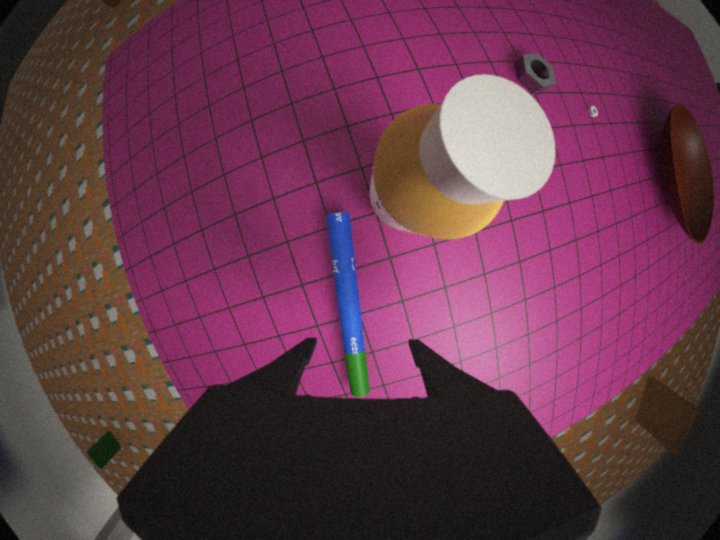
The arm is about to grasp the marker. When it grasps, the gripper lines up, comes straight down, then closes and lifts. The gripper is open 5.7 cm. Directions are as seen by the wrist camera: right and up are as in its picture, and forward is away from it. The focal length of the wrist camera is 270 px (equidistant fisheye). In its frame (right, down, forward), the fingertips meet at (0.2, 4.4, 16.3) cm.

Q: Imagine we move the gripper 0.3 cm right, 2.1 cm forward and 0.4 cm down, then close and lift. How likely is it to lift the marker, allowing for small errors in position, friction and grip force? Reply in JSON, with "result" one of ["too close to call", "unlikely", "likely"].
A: {"result": "unlikely"}
